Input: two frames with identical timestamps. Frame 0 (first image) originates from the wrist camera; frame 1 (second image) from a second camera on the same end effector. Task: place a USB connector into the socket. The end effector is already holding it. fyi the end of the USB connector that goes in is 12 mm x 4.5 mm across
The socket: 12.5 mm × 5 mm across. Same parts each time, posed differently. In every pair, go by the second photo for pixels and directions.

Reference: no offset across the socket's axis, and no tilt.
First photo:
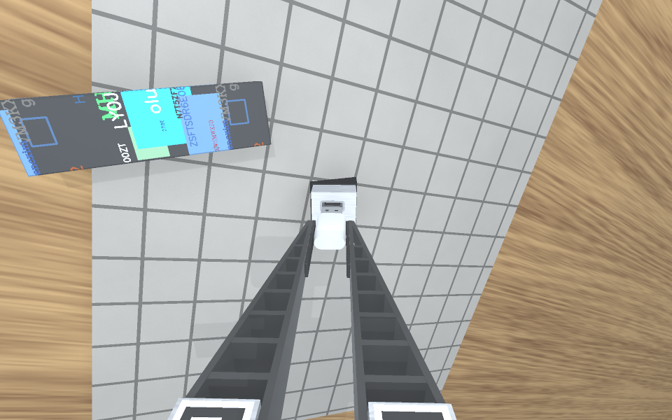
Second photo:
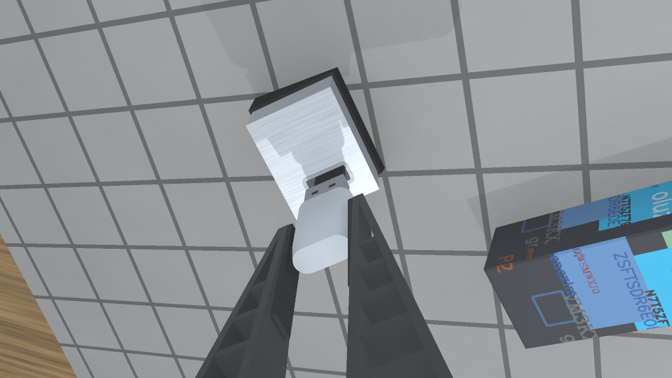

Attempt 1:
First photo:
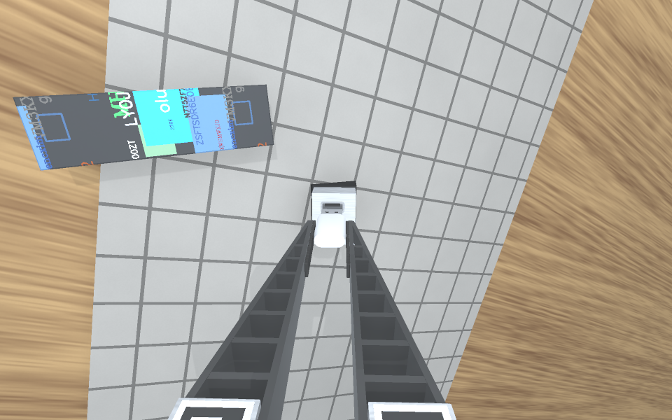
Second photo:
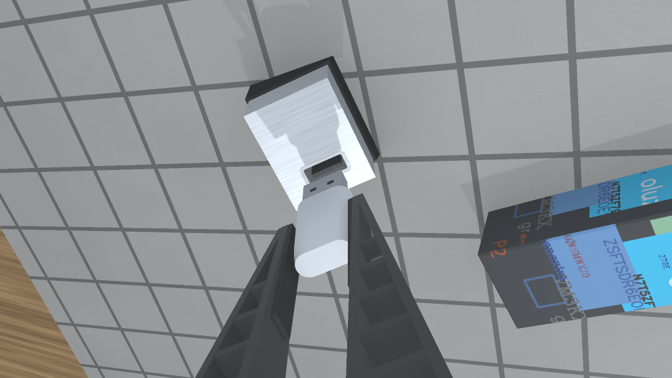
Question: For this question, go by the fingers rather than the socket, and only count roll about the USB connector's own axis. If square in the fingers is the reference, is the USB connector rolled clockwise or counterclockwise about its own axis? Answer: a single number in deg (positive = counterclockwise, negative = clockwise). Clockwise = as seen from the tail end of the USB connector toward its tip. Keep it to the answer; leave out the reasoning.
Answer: 0.0
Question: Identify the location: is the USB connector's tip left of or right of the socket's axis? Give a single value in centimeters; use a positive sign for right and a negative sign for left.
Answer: 0.00
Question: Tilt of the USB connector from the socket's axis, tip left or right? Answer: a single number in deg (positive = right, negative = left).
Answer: 0.0
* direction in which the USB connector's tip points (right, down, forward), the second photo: [-0.01, -0.43, 0.90]
